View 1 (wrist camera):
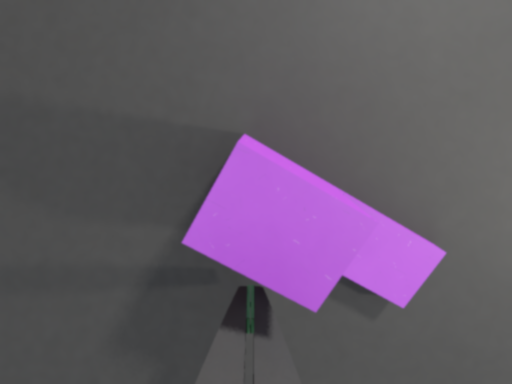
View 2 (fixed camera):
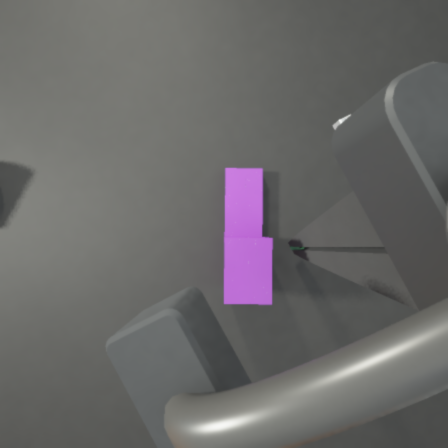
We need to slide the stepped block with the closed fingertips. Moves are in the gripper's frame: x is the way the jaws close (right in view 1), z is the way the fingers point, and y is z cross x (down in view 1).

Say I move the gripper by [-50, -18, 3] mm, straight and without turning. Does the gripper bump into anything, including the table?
No.

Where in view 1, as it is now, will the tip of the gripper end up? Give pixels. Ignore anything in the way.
[152, 256]

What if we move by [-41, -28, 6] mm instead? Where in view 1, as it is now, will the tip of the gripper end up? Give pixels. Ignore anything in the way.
[169, 236]

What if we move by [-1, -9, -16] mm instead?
[247, 300]

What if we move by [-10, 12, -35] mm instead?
[226, 371]
